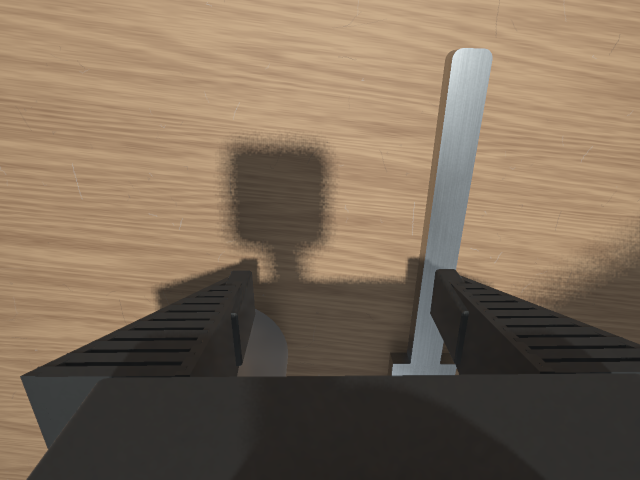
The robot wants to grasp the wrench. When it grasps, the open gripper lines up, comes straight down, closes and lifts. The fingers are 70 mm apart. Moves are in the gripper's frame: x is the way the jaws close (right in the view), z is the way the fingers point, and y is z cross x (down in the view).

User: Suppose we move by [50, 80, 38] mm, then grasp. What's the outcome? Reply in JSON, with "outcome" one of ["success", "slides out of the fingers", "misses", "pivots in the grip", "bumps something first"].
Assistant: {"outcome": "success"}

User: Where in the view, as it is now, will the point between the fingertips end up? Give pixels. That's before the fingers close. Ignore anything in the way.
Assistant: [424, 381]

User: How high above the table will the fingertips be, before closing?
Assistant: 5 mm

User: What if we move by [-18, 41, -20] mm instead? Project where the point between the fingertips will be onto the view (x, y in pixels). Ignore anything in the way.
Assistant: [298, 412]

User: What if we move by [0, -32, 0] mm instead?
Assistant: [345, 216]
